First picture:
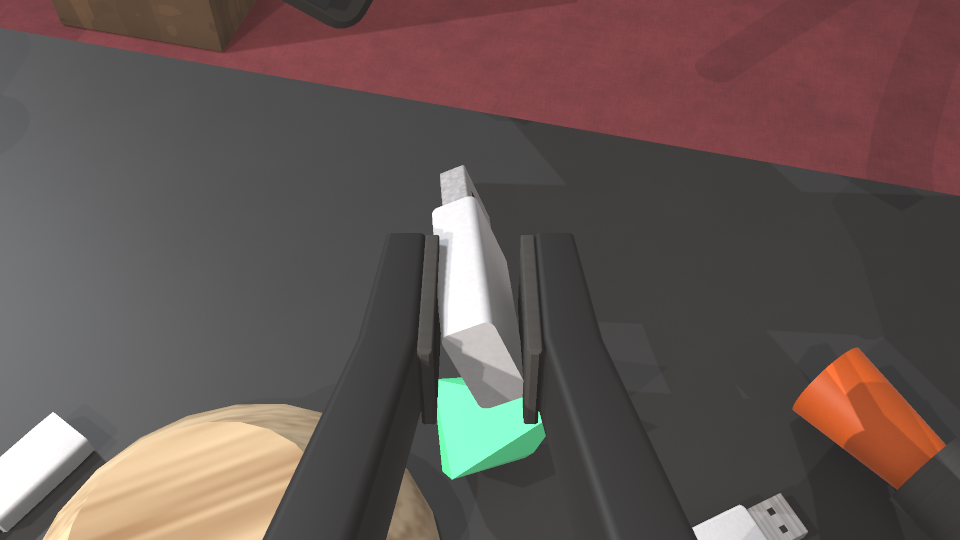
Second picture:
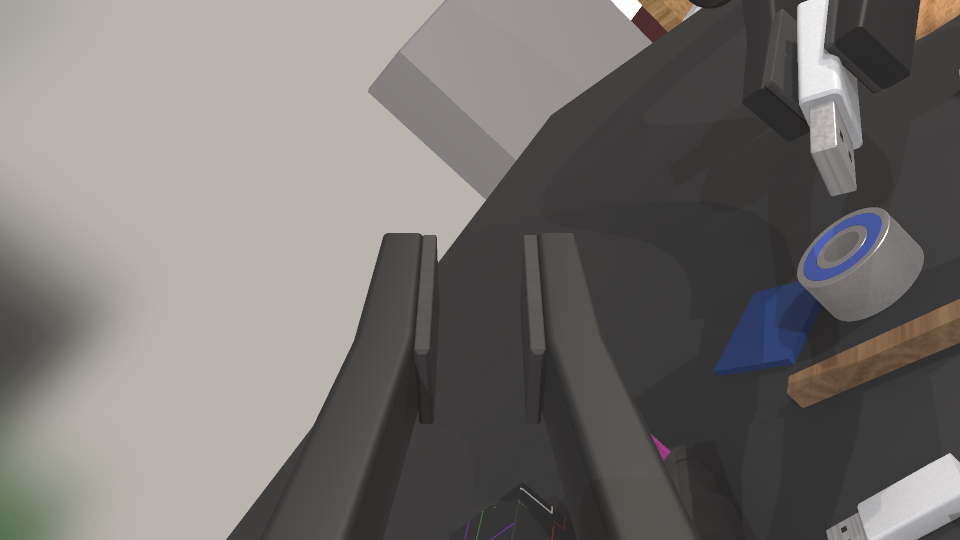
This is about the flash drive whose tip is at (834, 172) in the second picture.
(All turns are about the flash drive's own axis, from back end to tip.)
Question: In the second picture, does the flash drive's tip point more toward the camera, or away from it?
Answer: toward
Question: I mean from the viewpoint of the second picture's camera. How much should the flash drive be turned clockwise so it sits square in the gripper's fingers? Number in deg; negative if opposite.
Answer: -22
